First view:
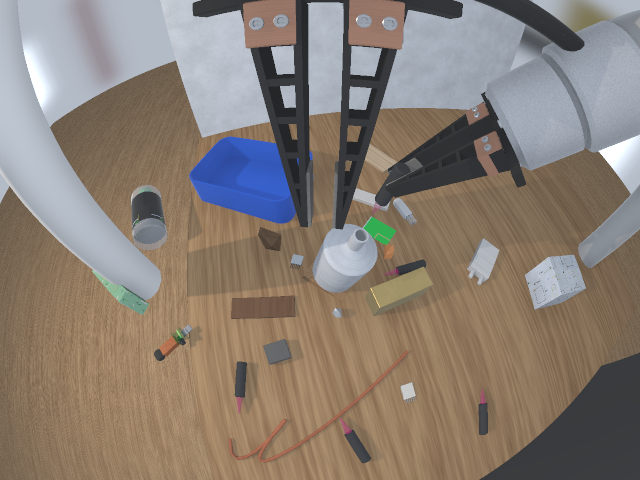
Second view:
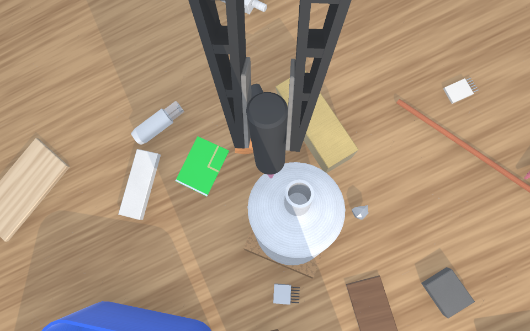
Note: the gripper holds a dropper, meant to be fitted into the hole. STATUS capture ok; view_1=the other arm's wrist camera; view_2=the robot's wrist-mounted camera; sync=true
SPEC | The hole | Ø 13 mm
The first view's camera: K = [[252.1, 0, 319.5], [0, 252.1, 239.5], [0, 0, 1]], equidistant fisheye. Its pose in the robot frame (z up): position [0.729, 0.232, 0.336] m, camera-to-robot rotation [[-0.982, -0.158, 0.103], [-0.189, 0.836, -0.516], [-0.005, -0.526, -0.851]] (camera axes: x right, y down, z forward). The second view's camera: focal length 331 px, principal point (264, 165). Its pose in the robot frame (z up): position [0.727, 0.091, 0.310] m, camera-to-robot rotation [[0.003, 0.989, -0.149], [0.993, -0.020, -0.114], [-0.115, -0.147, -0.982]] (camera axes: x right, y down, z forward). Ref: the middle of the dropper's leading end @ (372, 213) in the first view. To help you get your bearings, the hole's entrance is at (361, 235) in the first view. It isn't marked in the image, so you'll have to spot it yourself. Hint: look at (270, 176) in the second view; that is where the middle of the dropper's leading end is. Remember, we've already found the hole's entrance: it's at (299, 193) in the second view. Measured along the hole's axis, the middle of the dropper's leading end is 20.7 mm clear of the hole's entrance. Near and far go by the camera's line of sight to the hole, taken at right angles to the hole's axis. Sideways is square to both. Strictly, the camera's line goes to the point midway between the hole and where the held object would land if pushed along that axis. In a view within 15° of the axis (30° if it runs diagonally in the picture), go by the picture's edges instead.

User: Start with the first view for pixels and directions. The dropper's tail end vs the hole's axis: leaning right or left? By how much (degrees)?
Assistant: 0°

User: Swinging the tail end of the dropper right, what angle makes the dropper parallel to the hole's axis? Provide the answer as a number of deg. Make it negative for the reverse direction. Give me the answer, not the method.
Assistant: 0

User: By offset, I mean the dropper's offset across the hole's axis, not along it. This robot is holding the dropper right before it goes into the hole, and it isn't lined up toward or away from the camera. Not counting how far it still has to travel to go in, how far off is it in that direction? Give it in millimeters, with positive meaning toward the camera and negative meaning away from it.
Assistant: -15.8 mm
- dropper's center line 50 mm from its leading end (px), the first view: (393, 182)
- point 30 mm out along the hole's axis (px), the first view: (371, 221)
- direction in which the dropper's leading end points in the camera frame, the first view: [-0.18, 0.42, 0.89]
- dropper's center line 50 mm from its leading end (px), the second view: (268, 135)
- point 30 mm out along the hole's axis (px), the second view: (303, 177)
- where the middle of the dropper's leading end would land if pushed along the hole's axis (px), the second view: (271, 187)
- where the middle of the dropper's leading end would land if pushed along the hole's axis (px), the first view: (365, 223)
